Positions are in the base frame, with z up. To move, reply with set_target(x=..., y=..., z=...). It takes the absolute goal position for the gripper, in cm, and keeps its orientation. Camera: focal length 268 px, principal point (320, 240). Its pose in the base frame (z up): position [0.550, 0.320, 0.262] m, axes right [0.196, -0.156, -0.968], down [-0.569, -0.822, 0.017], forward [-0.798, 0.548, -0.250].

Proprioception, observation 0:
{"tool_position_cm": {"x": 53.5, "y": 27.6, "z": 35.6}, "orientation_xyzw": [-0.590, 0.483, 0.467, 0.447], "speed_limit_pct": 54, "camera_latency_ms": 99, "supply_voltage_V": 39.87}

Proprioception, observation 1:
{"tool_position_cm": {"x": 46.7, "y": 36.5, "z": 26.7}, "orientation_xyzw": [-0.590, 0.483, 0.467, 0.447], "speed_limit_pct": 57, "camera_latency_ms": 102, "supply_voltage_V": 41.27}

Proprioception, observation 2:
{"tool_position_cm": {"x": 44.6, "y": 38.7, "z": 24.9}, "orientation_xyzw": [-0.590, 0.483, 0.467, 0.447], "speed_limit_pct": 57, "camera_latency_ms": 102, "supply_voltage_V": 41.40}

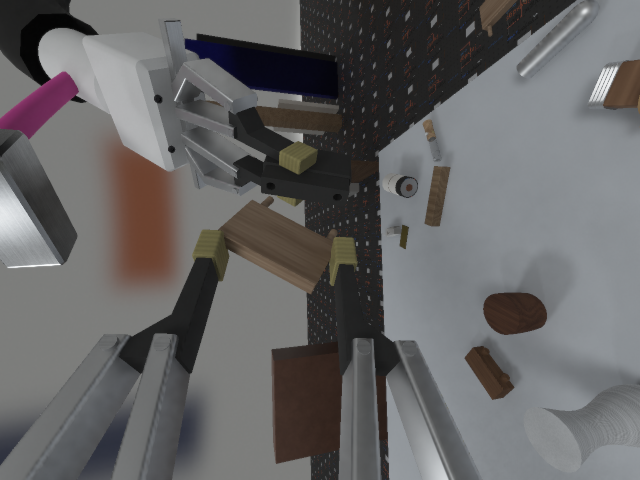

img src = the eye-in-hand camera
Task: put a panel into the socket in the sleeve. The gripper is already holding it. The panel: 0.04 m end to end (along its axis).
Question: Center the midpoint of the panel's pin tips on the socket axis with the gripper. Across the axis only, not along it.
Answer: set_target(x=44.9, y=38.8, z=25.0)

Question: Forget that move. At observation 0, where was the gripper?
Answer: {"x": 53.5, "y": 27.6, "z": 35.6}
